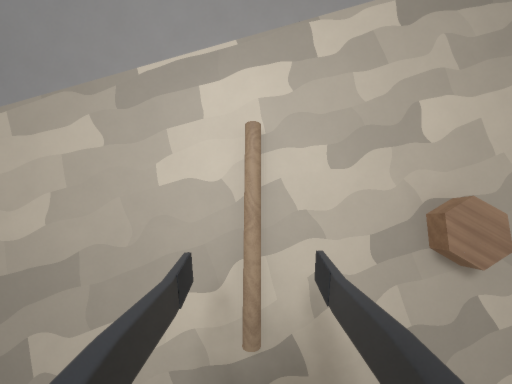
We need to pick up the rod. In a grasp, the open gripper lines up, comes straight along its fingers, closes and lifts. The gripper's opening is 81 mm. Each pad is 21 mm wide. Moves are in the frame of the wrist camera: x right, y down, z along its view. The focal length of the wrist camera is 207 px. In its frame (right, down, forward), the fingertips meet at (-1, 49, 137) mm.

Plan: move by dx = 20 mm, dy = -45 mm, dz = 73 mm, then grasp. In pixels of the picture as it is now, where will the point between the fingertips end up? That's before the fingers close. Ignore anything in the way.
(274, 195)

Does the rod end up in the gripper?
Yes.

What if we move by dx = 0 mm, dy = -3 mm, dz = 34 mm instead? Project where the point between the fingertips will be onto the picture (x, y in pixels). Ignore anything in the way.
(254, 247)

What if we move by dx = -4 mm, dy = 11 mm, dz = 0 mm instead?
(247, 282)

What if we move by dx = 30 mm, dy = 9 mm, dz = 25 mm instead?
(292, 265)

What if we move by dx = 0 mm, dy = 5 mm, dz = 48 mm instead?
(254, 251)

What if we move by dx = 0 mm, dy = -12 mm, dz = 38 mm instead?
(254, 235)

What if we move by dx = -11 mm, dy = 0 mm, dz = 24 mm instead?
(239, 255)

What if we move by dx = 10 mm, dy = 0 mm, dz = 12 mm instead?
(268, 260)

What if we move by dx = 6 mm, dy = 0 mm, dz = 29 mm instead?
(262, 253)
